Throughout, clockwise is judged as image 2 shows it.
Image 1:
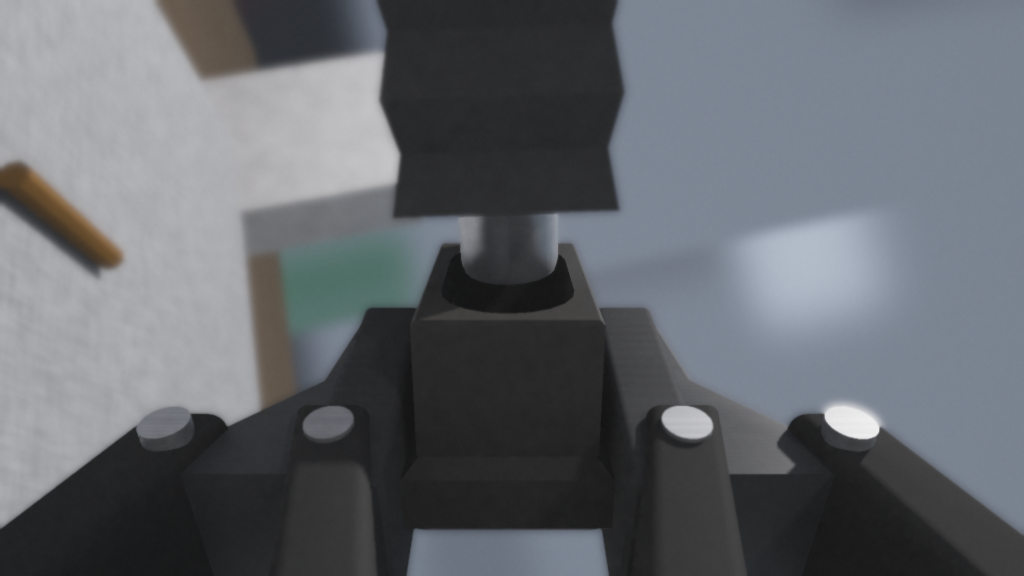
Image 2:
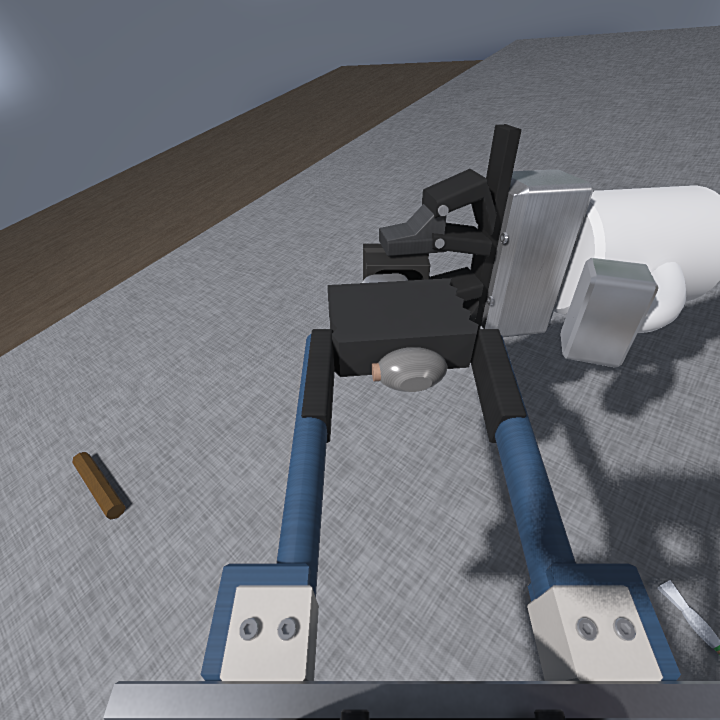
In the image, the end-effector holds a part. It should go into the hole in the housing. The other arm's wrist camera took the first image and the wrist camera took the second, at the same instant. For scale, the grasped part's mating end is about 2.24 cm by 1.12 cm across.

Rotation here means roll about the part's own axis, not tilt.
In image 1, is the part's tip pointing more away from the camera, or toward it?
away
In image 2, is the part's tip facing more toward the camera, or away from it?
away
